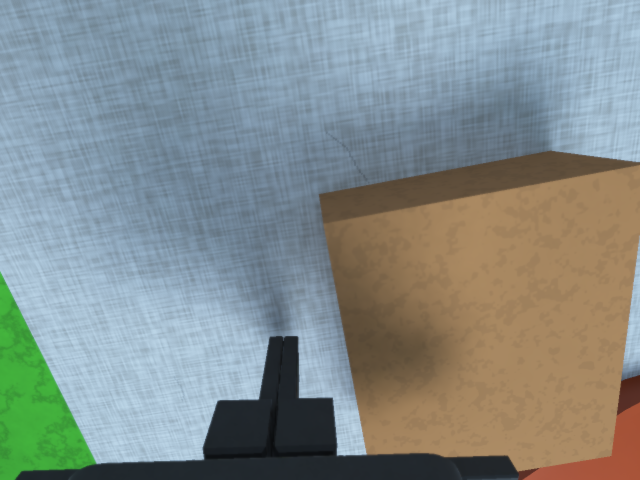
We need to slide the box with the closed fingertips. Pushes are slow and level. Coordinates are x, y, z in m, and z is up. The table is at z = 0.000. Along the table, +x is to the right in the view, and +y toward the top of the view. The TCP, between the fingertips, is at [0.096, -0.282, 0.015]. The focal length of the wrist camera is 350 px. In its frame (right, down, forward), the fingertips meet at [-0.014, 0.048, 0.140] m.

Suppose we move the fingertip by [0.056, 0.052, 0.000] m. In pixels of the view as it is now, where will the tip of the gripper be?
[437, 235]

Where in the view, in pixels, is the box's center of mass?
[462, 322]

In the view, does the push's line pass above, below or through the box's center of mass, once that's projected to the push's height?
Above it

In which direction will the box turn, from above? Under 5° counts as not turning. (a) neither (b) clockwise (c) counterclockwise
b

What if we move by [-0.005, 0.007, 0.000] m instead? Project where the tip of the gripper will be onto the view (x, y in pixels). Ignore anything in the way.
[270, 343]
